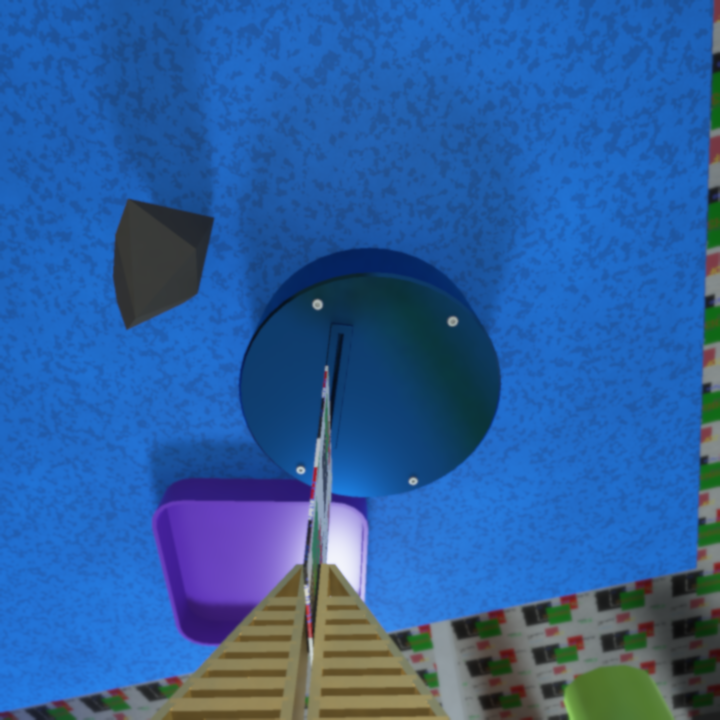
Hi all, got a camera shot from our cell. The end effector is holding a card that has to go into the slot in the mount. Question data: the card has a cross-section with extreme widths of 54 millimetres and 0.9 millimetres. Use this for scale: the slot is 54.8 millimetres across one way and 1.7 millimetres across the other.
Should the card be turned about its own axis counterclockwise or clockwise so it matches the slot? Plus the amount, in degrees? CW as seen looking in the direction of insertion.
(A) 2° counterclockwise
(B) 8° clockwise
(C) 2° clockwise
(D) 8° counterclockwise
B
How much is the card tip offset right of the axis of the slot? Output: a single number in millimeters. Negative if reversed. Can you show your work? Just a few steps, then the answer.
Tip at (329, 426), slot at (333, 391)
Gap along the axis ≈ 23.2 mm
Pushed straight in, it lands at (331, 395)
Its miss has a component of 1.9 px left
Scale that way ≈ 2.31 px/mm
Offset = 1.9 / 2.31 = 0.8 mm
So: -0.8
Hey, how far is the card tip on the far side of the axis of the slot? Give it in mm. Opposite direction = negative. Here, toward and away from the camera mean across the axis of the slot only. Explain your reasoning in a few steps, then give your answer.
Tip at (329, 426), slot at (333, 391)
Gap along the axis ≈ 23.2 mm
Pushed straight in, it lands at (331, 395)
Its miss has a component of 3.9 px away from the camera
Scale that way ≈ 1.97 px/mm
Offset = 3.9 / 1.97 = 2.0 mm
So: 2.0
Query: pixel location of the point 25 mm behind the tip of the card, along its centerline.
(325, 469)
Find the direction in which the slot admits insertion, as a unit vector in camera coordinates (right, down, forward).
[-0.01, -0.46, 0.89]
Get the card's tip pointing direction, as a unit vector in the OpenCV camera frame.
[-0.01, -0.46, 0.89]
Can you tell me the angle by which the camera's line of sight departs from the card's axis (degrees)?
36
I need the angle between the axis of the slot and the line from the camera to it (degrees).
31
